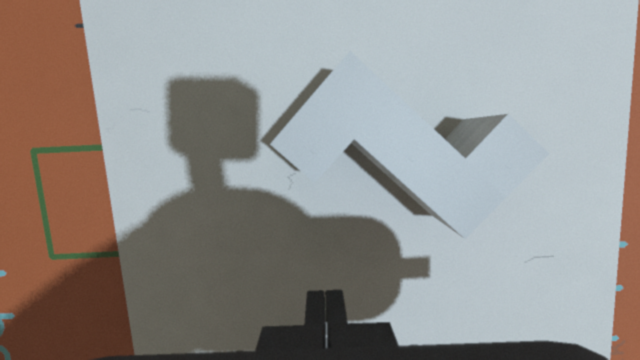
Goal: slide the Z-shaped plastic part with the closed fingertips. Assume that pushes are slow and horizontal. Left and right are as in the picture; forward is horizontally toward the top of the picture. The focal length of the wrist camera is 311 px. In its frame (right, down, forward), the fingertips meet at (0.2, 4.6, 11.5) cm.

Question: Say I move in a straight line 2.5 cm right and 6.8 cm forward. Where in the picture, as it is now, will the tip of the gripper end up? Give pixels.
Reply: (401, 117)

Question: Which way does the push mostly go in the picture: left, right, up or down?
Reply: up

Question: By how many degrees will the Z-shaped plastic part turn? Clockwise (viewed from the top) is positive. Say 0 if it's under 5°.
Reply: 22

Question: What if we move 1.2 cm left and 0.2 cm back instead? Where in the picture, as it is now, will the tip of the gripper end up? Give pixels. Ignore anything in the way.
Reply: (291, 310)

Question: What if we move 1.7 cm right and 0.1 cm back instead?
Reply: (370, 306)

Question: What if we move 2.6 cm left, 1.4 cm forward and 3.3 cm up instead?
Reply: (226, 322)
